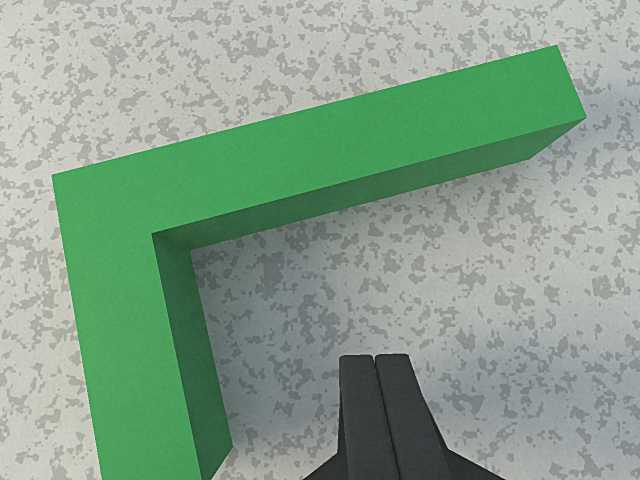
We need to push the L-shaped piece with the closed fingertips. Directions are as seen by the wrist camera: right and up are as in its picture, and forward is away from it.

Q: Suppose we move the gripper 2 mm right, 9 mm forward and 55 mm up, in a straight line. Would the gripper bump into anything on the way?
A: Yes

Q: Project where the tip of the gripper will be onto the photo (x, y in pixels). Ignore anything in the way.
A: [375, 151]

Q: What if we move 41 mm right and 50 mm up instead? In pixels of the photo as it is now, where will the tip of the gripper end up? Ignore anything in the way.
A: [567, 163]

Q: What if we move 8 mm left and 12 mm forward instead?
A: [334, 378]
